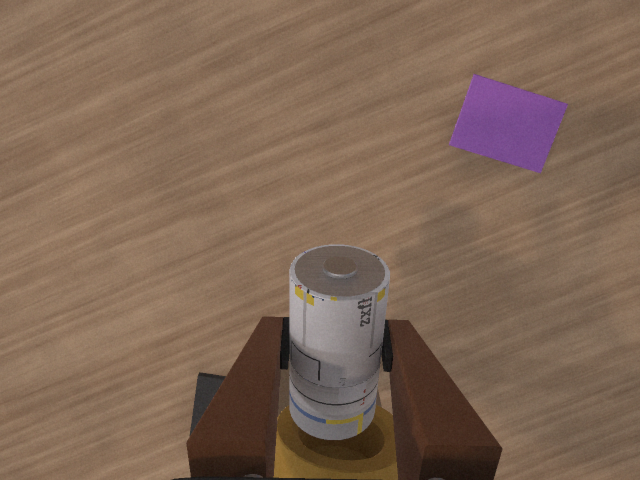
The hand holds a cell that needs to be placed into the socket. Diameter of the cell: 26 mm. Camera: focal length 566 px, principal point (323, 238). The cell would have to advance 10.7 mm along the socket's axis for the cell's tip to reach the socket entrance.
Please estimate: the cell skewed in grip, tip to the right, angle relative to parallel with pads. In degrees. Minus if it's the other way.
0.0
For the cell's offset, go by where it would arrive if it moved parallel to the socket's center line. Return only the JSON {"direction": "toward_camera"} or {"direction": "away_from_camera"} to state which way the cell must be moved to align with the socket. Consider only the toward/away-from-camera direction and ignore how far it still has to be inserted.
{"direction": "away_from_camera"}
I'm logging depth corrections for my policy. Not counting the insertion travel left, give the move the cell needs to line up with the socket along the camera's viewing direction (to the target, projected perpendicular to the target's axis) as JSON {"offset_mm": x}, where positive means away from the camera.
{"offset_mm": 5.7}
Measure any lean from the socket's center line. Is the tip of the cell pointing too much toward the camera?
No
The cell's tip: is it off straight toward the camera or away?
Away, by 16.7°.
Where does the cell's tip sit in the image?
(332, 406)
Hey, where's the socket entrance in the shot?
(342, 428)
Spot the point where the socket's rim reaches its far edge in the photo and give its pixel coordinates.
(344, 405)
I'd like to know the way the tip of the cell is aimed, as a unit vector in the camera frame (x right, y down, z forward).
[-0.03, 0.86, 0.51]
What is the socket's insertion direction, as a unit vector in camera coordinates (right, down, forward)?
[-0.10, 0.96, 0.25]
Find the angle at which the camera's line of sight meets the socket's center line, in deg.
57.4 deg
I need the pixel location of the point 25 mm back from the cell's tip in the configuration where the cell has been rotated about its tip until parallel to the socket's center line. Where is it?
(341, 330)
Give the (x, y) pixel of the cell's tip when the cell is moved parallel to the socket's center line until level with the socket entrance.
(328, 437)
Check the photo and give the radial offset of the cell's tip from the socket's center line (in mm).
6.9 mm
